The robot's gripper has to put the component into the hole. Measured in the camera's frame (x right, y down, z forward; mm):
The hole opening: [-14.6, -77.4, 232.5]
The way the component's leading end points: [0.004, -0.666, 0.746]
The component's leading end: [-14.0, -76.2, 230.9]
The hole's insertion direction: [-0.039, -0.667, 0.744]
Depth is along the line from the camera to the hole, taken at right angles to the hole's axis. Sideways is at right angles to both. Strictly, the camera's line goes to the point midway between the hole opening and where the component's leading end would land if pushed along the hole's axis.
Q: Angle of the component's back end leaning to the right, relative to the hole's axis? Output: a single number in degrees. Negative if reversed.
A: -2

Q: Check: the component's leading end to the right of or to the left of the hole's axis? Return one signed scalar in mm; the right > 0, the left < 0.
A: 0.5

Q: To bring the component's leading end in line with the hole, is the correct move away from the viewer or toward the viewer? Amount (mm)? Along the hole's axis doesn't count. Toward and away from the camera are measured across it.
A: Away, 0.3 mm
